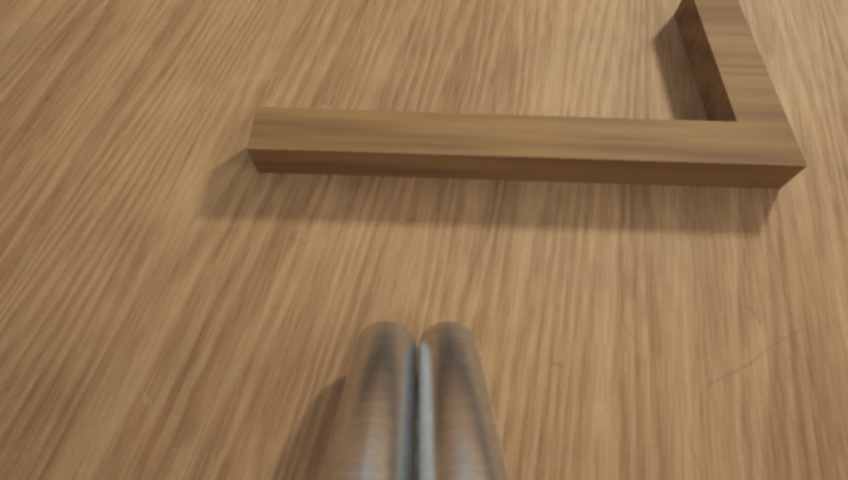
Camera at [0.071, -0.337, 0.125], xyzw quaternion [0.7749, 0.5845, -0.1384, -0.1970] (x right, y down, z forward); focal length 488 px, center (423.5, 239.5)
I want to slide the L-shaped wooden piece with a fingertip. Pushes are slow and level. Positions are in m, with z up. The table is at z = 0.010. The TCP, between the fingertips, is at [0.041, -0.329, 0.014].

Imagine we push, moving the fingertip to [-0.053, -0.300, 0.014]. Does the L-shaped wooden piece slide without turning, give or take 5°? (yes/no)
no
